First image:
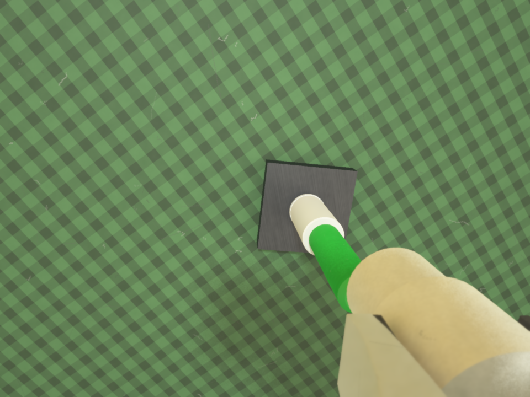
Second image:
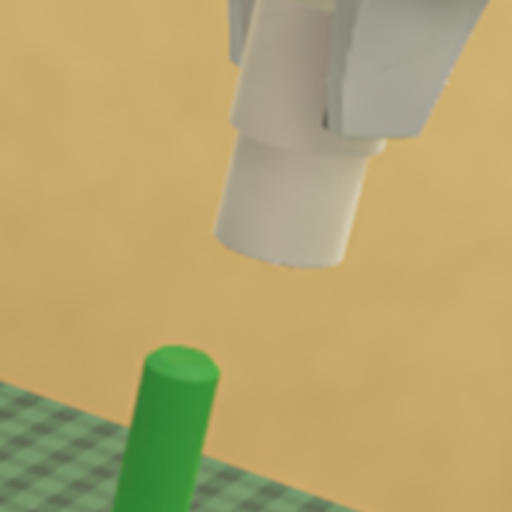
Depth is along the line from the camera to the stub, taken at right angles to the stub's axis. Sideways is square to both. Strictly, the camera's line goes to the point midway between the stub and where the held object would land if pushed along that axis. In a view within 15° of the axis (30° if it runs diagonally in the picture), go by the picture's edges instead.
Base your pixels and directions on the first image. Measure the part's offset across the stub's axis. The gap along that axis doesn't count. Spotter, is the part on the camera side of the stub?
Yes
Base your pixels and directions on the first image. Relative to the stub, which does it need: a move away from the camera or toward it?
away
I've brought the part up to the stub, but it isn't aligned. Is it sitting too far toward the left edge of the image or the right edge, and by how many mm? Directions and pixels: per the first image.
The right edge, 8.5 mm
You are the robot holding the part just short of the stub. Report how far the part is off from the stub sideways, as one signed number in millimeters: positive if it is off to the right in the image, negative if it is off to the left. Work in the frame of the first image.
+8.5 mm
